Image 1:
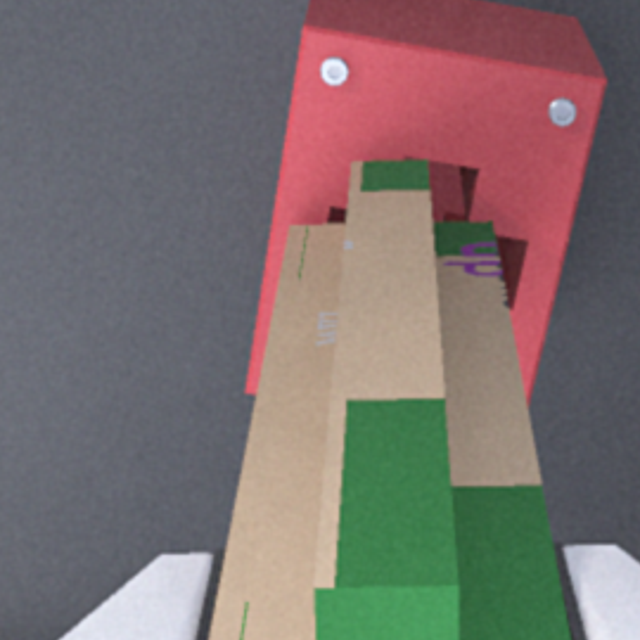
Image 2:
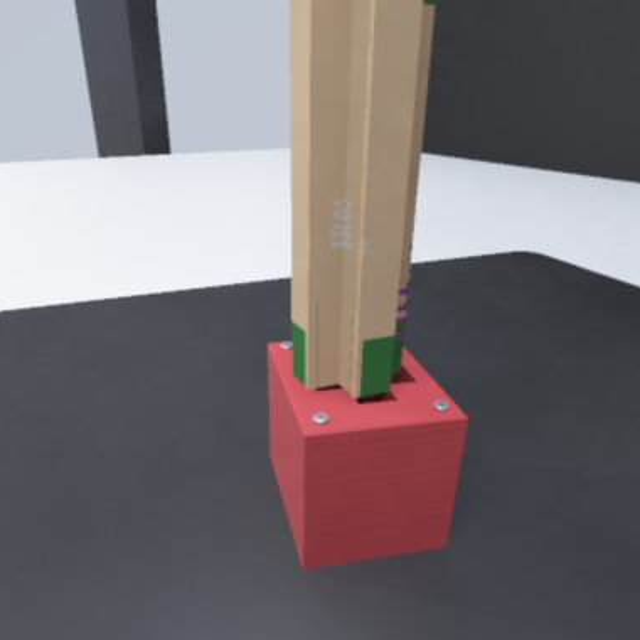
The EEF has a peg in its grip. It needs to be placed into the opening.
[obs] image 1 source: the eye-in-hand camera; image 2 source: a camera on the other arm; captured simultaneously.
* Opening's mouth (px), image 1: (422, 258)
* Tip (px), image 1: (391, 258)
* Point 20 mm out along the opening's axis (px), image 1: (424, 305)
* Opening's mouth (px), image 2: (361, 377)
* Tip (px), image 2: (346, 372)
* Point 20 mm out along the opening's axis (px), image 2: (365, 314)
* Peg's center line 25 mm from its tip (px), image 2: (350, 290)
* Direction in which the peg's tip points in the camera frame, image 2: [-0.02, 0.88, 0.47]
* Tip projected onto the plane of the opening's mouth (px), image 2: (346, 379)
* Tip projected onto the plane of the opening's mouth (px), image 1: (391, 254)
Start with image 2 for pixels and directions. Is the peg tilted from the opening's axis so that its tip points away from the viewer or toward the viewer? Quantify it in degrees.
1 degree toward
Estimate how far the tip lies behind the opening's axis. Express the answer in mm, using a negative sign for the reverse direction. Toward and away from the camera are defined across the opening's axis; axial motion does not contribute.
-2
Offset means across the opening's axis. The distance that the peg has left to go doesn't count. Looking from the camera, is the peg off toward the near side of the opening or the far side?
Near side
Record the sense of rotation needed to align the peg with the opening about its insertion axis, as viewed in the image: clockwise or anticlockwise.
clockwise
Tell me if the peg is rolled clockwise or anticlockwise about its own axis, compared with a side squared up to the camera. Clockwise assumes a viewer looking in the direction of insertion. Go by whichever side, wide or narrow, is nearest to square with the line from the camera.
Anticlockwise
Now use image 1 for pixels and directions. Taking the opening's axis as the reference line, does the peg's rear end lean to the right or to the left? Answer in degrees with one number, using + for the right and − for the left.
0
